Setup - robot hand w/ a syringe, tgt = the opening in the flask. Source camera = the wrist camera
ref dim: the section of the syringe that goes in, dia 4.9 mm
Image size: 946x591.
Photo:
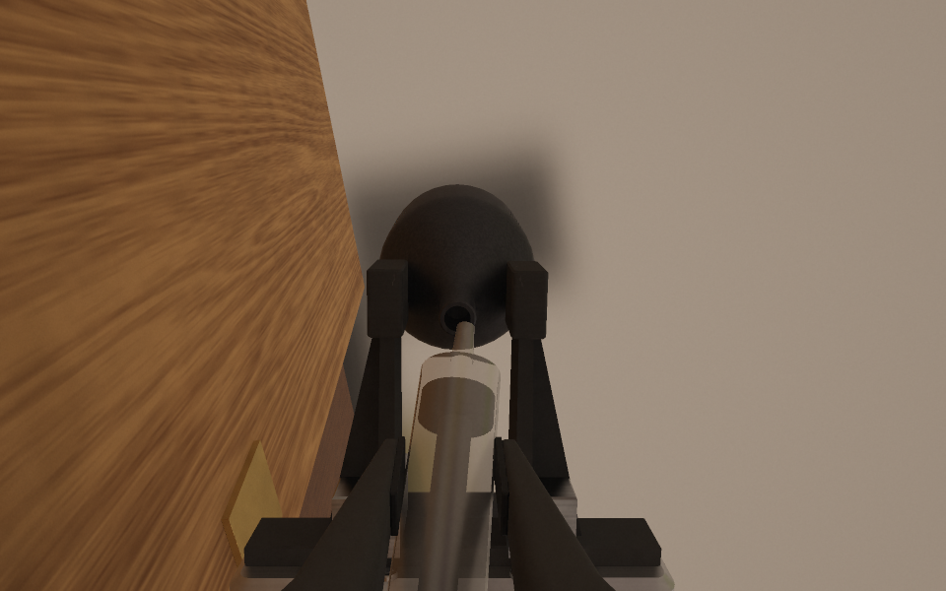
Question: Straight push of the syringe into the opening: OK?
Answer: Not yet. Tilt the syringe's back end 7° right and 37° toward the camera, pivoting on its tip. Shift the syringe 2 mm left and 1 mm toward the camera. Then push it straight in.
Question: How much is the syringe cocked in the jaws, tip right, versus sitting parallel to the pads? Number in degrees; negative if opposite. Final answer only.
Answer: 5
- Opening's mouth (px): (457, 318)
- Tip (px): (465, 326)
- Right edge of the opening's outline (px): (470, 318)
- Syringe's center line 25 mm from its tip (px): (454, 428)
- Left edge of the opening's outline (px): (444, 319)
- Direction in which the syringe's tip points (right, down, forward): [0.08, -0.78, 0.62]
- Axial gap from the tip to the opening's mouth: 3 mm
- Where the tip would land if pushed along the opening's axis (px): (465, 323)
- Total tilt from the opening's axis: 37°
